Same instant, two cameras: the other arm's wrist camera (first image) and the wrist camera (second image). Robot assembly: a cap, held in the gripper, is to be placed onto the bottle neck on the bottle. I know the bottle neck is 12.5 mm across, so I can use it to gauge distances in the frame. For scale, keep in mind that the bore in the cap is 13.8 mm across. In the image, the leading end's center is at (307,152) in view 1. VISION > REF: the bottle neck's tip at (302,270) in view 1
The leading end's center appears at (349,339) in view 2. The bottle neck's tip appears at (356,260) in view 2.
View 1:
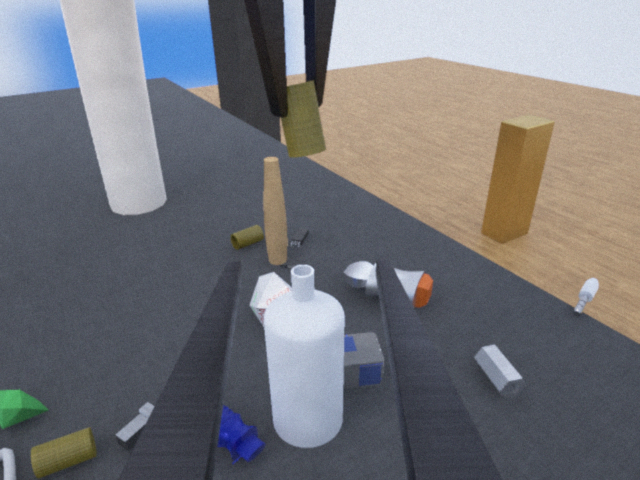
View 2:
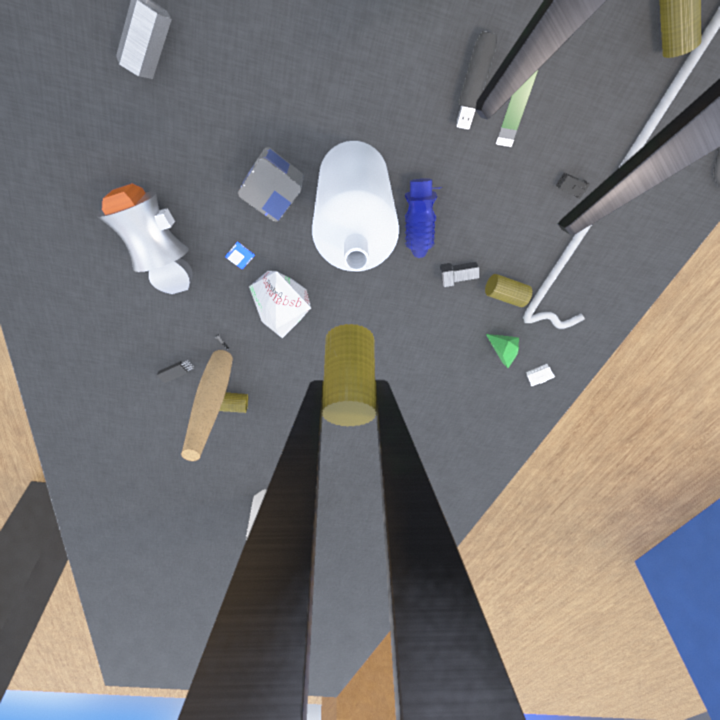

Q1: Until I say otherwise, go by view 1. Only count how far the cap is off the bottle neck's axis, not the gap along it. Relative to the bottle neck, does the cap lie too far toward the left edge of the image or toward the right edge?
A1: It lies too far toward the right edge.
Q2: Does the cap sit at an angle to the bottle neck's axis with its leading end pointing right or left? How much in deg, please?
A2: Right, 10°
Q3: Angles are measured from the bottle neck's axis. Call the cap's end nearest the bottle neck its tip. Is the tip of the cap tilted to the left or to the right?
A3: The tip is tilted to the right.
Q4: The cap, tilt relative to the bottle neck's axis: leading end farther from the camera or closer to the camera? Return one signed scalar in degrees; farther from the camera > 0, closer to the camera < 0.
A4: -12
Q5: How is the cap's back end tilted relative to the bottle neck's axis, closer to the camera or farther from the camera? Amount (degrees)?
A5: Farther, 12°
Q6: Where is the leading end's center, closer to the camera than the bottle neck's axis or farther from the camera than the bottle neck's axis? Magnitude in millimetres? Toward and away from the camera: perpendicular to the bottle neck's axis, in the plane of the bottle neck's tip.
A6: 0 mm
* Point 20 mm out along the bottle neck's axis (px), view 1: (301,239)
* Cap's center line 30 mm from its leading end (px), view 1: (294,88)
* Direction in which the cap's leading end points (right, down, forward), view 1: [0.19, 0.93, 0.32]
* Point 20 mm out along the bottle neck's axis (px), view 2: (357,281)
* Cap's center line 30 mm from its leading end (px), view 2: (349,409)
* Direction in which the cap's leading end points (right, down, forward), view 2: [0.00, -0.82, 0.57]
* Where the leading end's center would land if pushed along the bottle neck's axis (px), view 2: (349,254)
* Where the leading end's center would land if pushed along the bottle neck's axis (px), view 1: (310,270)
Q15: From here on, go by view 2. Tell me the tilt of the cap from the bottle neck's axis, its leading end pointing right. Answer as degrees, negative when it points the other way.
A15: 1
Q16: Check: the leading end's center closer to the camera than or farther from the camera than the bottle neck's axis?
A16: Closer
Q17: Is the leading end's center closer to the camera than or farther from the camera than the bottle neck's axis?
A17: Closer
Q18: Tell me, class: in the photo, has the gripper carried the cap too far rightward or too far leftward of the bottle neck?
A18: It has carried it too far leftward.
